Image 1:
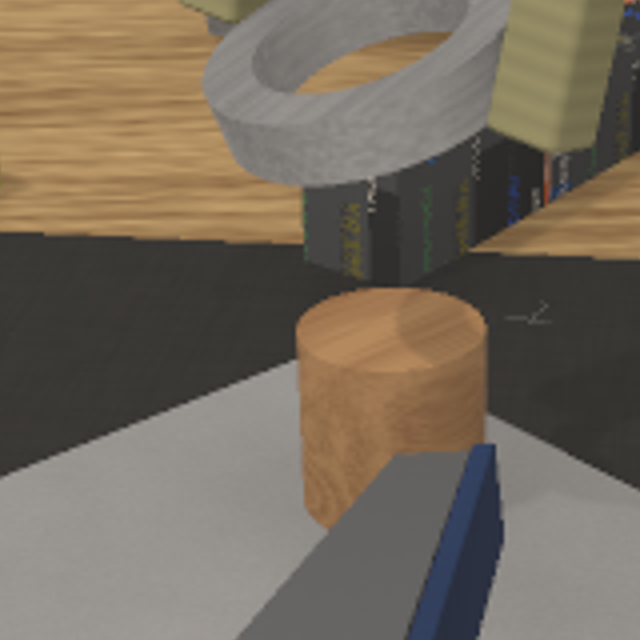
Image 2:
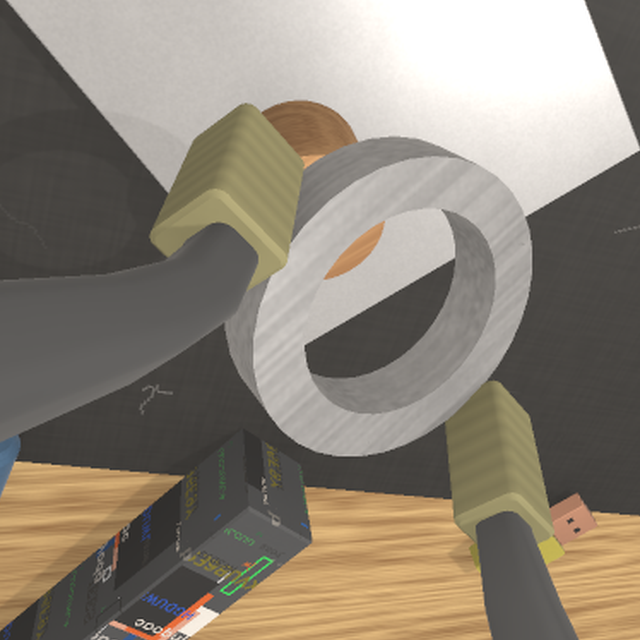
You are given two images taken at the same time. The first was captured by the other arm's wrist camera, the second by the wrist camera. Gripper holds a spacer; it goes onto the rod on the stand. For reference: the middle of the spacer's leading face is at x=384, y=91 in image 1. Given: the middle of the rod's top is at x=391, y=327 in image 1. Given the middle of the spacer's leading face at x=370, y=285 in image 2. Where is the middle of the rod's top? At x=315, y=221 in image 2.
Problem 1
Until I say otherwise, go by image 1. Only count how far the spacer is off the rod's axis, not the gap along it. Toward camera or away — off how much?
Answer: 10 mm toward the camera.
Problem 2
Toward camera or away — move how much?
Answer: 10 mm away from the camera.
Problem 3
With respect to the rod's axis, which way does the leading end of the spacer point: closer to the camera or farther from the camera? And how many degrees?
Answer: 8.7° farther
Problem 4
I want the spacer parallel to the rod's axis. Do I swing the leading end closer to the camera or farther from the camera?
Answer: closer
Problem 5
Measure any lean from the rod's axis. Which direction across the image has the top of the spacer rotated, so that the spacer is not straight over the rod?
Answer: Left
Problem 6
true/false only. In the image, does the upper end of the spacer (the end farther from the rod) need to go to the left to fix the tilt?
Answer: false
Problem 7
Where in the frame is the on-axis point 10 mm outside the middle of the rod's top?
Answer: x=389, y=253
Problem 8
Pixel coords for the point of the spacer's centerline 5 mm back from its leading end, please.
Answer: x=369, y=52
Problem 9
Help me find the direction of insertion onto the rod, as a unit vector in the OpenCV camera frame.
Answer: [-0.04, 0.89, 0.46]
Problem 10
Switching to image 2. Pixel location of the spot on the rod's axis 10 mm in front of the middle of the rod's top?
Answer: x=324, y=253
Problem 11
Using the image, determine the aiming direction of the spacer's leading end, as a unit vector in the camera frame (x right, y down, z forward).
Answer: [-0.52, -0.37, 0.77]
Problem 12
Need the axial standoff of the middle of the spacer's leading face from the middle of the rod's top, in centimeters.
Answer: 3.4
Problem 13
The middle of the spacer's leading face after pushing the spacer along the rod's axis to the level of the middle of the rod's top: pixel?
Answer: x=327, y=163
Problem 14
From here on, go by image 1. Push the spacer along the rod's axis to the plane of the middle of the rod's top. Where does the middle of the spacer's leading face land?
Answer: x=390, y=366
